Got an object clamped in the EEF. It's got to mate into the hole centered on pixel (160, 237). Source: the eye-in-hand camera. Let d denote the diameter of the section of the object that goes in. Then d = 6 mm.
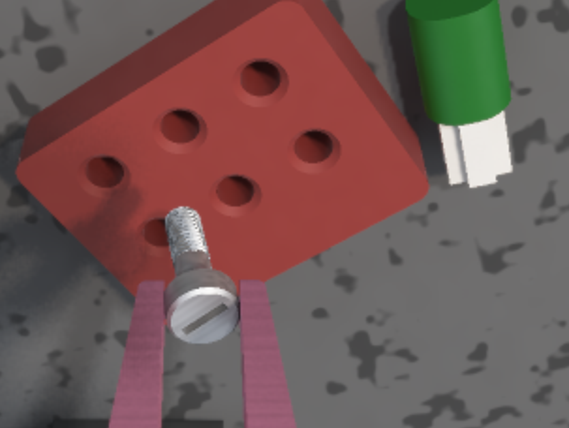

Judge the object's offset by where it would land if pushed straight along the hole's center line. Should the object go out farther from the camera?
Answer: Yes

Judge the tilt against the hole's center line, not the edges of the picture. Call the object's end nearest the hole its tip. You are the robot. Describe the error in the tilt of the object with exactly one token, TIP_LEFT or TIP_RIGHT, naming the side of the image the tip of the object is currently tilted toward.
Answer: TIP_LEFT

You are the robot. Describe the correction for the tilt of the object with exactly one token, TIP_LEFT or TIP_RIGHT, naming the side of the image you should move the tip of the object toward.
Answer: TIP_RIGHT
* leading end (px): (182, 220)
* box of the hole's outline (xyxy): [142, 222, 179, 251]
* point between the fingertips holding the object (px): (202, 294)
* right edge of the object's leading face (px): (199, 219)
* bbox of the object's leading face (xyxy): [164, 206, 199, 233]
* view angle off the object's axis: 38.6°
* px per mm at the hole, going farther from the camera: 4.1
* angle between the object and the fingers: 9.2°
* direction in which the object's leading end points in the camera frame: [-0.18, -0.64, 0.75]
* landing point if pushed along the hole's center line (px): (185, 149)
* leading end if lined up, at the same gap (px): (155, 310)
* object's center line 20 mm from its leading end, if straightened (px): (177, 300)
